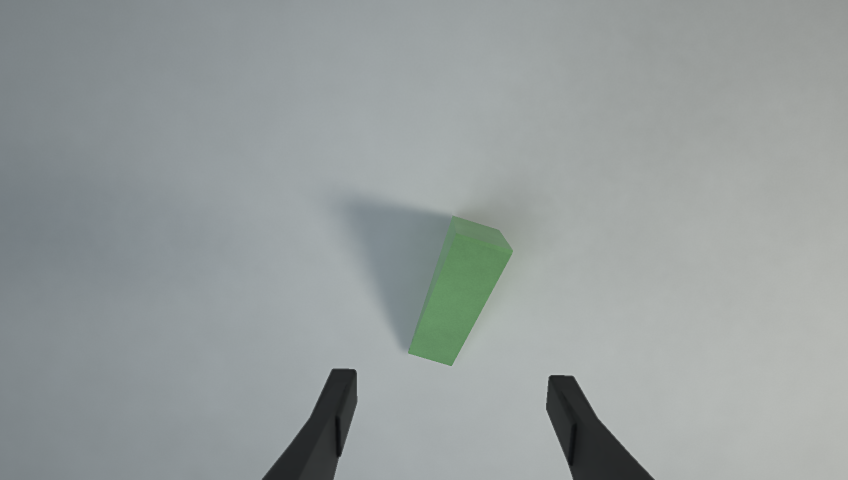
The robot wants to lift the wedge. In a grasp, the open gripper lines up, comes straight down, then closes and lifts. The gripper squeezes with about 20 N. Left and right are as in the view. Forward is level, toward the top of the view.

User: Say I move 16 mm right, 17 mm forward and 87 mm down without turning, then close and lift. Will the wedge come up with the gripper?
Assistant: Yes
